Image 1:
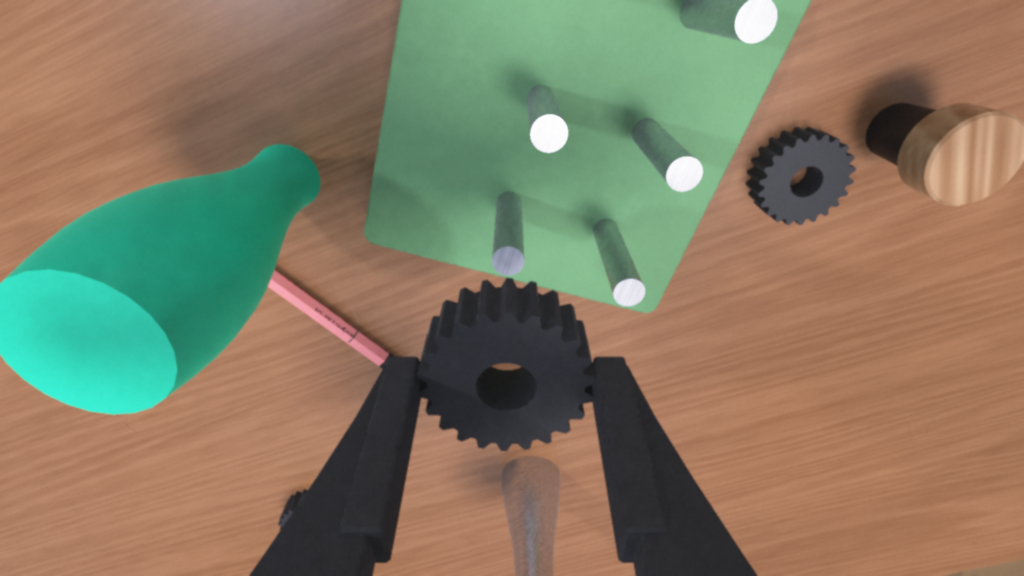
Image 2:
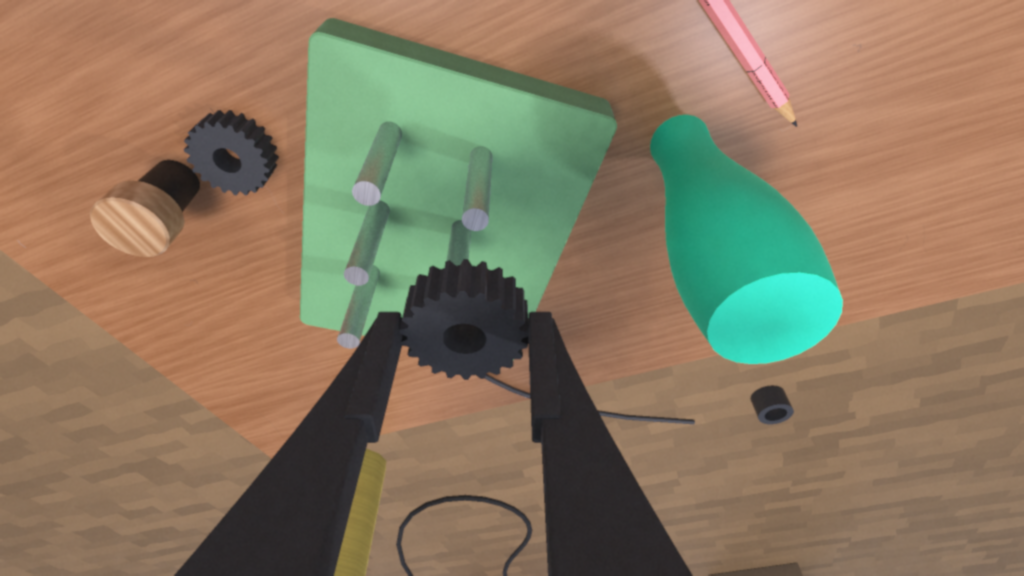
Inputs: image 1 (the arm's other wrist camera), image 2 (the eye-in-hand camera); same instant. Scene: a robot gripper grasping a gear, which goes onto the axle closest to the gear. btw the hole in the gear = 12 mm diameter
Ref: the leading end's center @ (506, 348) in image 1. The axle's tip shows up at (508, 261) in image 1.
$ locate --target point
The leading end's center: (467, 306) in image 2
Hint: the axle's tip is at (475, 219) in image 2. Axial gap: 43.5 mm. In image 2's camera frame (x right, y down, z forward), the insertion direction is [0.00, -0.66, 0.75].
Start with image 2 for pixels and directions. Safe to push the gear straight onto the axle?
Yes. It's lined up and straight, so guide it straight on.
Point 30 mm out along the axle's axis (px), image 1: (507, 317)
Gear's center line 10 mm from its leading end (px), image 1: (506, 377)
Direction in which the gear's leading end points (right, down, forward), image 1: [0.00, -0.50, 0.87]
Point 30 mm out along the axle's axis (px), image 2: (470, 274)
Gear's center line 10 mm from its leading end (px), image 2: (465, 331)
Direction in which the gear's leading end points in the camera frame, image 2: [0.00, -0.66, 0.75]
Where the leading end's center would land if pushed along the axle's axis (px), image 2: (475, 221)
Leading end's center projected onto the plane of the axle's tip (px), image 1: (508, 258)
